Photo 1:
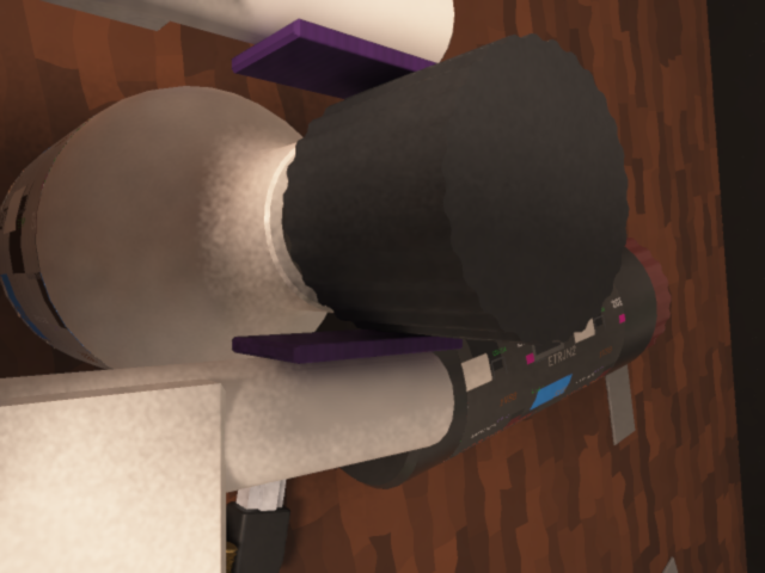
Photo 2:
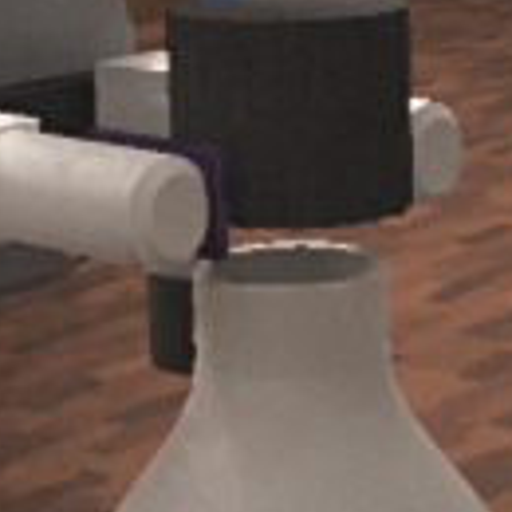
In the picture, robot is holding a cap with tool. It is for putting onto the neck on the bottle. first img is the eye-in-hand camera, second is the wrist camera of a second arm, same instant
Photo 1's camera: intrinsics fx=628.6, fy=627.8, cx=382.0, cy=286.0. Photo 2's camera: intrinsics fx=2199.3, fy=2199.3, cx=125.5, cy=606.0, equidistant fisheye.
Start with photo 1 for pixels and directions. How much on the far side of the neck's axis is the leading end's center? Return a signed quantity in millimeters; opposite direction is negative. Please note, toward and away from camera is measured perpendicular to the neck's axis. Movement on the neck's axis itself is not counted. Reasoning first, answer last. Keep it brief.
Photo 1: leading end at (384, 214), neck at (345, 223)
Photo 2: leading end at (293, 203), neck at (289, 263)
Let g be the gap along the axis, d the offset away from photo 1's camera, and s the offset downward in photo 1
s ≈ -0.6 mm
In photo 1 it looks 5.4 mm out along the axis: 0.59 g + 0.8 d = 5.4
In photo 2 it looks 8.0 mm out along the axis: 0.97 g - 0.14 d - 0.19 s = 8.0
Solving: g = 8.2 mm, d = 0.7 mm
So: +0.7
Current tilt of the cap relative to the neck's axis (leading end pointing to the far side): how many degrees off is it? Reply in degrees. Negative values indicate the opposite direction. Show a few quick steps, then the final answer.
Leading end at (384, 214)
20 mm back along its center line: (499, 198)
If it were straight, that would be at (498, 199)
The difference has a component of 1.2 px to the far side
At about 5.82 px/mm, that's 1.2 / 5.82 = 0.2 mm
Its rear end leans asin(0.2 / 20) = 1° that way, so its leading end points to the near side
So: -1
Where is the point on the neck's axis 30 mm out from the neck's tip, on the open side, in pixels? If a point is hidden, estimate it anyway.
(508, 204)
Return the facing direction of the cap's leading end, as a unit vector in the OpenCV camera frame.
[-0.64, 0.00, 0.77]
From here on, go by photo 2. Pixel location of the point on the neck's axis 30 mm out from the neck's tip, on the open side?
(280, 41)
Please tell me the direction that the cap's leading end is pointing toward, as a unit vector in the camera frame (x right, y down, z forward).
[0.05, 0.92, 0.39]
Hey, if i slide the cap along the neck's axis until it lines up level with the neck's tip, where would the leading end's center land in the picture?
(295, 263)
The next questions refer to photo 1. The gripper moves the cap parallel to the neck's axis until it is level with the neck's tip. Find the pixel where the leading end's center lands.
(348, 219)
